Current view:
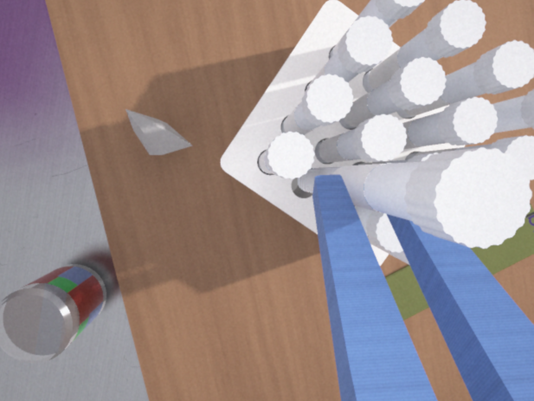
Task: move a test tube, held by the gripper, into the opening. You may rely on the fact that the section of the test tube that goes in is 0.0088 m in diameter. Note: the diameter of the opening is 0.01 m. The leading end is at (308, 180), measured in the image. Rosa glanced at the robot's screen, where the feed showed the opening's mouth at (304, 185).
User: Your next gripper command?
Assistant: Shift the test tube 0.09 cm left and 0.21 cm down in the image. Then guide it straight in.

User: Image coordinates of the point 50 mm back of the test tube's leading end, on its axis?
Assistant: (348, 184)

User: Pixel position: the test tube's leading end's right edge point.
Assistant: (318, 180)

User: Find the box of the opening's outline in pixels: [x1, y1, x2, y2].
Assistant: [291, 172, 316, 198]

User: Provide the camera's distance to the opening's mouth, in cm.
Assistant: 14.5 cm

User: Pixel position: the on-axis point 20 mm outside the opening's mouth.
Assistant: (314, 187)

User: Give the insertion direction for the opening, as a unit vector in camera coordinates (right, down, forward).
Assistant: [-0.05, -0.09, 0.99]

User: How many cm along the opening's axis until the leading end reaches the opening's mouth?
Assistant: Hard to tell when looking along the axis: probably 0.10 to 1.70 cm. A look from the side would help.

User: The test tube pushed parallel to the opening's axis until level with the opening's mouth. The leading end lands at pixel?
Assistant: (306, 179)

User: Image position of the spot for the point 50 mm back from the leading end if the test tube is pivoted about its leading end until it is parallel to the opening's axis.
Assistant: (348, 184)
